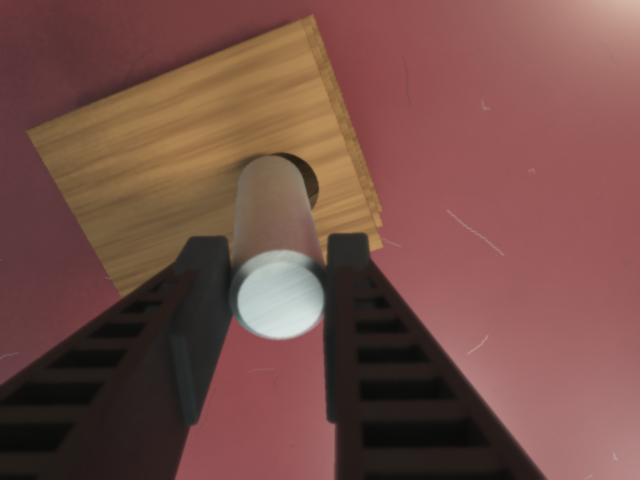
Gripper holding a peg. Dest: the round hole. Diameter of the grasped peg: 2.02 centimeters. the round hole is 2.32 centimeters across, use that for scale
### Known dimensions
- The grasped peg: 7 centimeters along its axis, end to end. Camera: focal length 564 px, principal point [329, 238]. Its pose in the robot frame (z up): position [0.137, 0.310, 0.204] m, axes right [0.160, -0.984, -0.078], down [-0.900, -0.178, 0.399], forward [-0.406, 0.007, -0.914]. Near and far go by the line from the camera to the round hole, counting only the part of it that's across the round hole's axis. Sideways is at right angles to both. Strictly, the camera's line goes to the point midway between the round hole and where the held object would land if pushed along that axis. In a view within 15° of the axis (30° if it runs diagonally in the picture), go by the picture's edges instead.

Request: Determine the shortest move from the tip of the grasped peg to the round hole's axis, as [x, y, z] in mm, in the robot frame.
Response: [-1.7, -3.1, 0.0]
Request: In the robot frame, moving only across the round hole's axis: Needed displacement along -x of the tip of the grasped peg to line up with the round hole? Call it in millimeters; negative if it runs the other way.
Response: +1.7
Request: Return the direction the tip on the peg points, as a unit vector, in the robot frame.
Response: [-0.03, 0.20, -0.98]
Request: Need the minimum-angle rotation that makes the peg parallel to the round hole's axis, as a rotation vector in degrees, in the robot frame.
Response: [-11, -2, 0]
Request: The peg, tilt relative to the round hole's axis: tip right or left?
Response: Left
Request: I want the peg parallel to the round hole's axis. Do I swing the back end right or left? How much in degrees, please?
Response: Left, 10°
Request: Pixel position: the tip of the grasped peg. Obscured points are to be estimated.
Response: [271, 186]
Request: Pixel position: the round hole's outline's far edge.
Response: [267, 217]
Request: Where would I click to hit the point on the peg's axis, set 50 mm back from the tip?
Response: [277, 255]
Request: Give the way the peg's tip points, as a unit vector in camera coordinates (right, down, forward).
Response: [-0.12, -0.40, 0.91]
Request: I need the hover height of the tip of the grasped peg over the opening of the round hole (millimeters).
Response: 4.6 mm
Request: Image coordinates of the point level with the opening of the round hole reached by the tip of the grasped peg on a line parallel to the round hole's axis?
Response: [273, 181]
